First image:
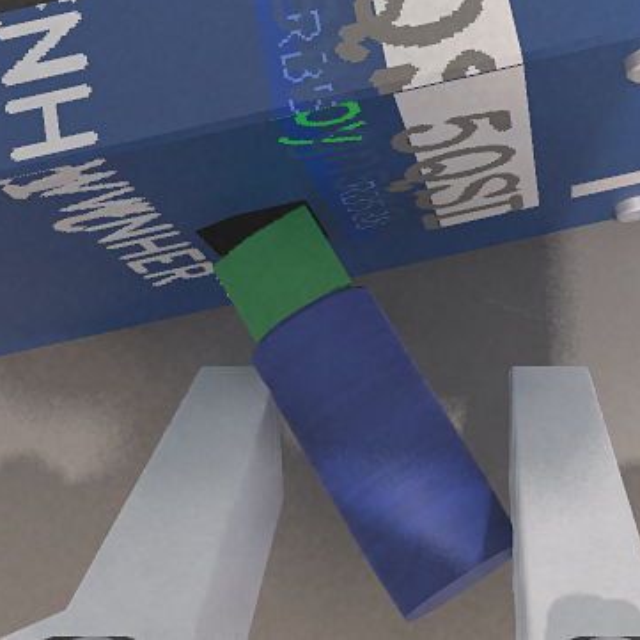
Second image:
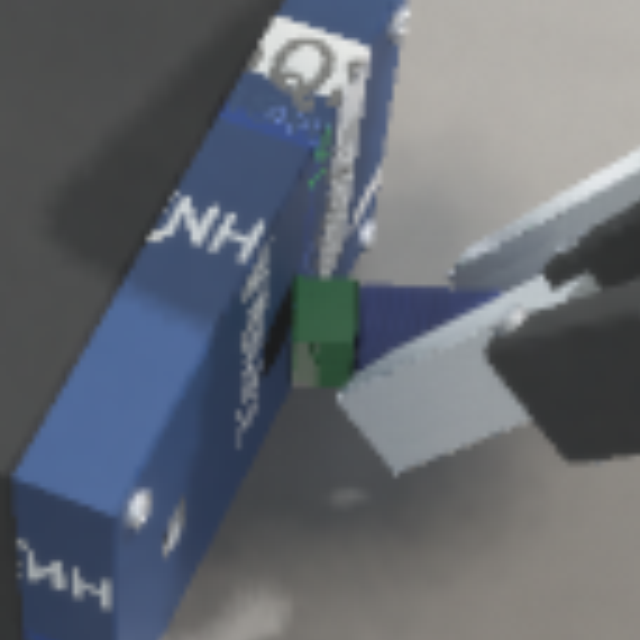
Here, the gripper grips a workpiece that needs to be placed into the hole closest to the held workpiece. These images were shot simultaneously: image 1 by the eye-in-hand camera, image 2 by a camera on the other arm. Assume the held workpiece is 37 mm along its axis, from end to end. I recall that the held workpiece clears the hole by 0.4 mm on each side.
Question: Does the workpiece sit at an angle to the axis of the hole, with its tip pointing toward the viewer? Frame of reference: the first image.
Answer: no
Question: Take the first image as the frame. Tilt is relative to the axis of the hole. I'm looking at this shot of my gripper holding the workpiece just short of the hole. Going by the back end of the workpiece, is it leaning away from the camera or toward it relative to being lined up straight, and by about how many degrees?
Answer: Toward the camera, 4°
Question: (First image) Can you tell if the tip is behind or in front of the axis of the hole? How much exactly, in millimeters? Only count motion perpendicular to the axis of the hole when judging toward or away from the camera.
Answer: in front, 0.1 mm
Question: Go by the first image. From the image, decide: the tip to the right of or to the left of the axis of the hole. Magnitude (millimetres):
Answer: 0.0 mm
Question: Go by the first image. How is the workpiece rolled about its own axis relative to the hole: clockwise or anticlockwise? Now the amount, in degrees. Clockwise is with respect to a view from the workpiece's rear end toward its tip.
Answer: clockwise, 4°
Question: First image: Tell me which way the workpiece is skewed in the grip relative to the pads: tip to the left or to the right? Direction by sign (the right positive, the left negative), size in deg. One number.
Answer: -32
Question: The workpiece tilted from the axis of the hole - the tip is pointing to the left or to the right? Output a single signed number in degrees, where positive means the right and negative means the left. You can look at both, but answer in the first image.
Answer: -20
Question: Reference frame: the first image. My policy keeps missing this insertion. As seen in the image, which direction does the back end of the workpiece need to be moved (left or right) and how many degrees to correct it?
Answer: Left, 20 degrees
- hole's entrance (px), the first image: (262, 231)
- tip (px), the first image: (266, 251)
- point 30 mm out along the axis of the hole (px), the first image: (315, 537)
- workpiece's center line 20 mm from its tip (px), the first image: (369, 423)
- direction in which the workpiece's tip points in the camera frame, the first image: [-0.53, -0.79, 0.30]
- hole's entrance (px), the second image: (278, 331)
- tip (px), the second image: (291, 335)
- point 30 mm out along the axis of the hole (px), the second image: (471, 401)
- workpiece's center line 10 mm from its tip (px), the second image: (360, 339)
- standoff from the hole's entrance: 2.1 mm
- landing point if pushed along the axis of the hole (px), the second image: (278, 330)
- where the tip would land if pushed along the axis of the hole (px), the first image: (262, 231)
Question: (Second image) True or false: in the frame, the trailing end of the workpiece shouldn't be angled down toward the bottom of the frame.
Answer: False
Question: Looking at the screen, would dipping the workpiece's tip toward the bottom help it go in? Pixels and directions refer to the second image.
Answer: No
